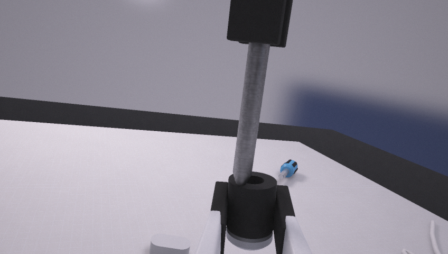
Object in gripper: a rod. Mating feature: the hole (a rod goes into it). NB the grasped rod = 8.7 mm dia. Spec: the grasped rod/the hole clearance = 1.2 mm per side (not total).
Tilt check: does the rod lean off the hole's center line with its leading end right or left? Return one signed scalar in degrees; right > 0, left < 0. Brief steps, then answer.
Leading end at (240,183)
50 mm back along its center line: (255,71)
If it were straight, that would be at (246,70)
The difference has a component of 9.1 px right
At about 2.42 px/mm, that's 9.1 / 2.42 = 3.8 mm
Its back end leans asin(3.8 / 50) = 4° that way, so its leading end points left
Answer: -4
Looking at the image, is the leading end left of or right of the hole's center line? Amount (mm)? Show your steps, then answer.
Leading end at (240,183), hole at (252,179)
Gap along the axis ≈ 0.3 mm
Pushed straight in, it lands at (240,183)
Its miss has a component of 11.6 px left
Scale that way ≈ 2.17 px/mm
Offset = 11.6 / 2.17 = 5.3 mm
Answer: 5.3 mm left
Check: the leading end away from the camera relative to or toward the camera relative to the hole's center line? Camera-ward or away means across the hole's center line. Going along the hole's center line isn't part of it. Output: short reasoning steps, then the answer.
Leading end at (240,183), hole at (252,179)
Gap along the axis ≈ 0.3 mm
Pushed straight in, it lands at (240,183)
Its miss has a component of 5.1 px toward the camera
Scale that way ≈ 0.81 px/mm
Offset = 5.1 / 0.81 = 6.3 mm
Answer: Toward
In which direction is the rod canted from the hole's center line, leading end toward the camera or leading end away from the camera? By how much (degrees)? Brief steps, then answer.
If it were straight, the rod would be seen about 68° from end-on
It's seen about 67° from end-on
Its back end leans 68 - 67 = 1° toward the camera, so its leading end points away from the camera
Answer: 1° away
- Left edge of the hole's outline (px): (240,178)
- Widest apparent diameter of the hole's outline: 24 px
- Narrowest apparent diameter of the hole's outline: 9 px
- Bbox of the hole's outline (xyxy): [240, 175, 264, 184]
